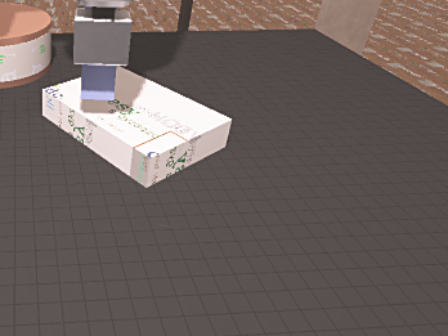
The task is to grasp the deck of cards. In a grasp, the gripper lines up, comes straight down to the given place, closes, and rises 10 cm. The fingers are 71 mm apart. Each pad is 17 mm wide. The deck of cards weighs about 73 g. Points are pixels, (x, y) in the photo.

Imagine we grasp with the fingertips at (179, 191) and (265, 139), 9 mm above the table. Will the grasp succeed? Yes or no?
No
